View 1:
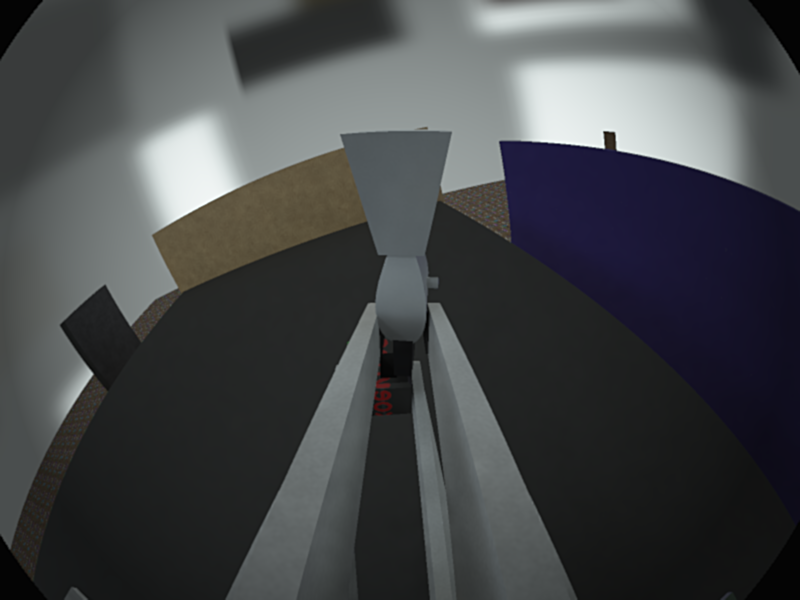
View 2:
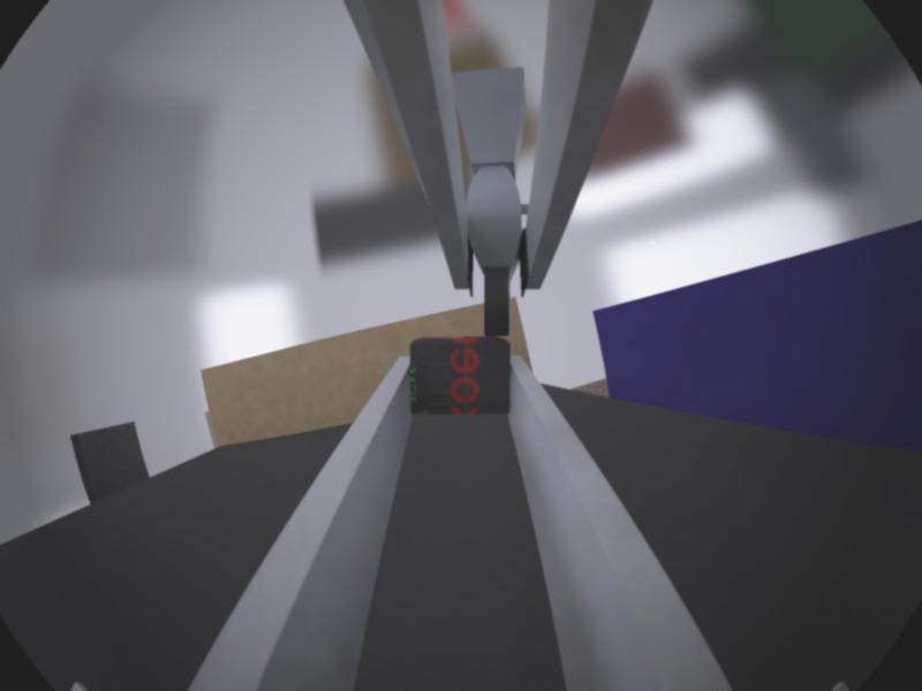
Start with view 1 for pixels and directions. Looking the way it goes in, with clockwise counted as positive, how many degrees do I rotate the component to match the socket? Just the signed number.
-11
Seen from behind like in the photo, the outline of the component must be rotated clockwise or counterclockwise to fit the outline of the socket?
counterclockwise
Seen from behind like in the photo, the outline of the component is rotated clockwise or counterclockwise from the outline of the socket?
clockwise
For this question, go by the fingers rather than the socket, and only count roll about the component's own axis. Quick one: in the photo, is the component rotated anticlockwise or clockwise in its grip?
It's rotated clockwise in its grip.
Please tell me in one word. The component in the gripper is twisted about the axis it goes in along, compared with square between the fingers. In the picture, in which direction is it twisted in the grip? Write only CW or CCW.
CW
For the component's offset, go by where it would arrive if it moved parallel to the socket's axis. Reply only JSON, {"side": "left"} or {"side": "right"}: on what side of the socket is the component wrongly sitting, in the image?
{"side": "right"}
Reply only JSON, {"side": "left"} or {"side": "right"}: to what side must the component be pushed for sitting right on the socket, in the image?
{"side": "left"}
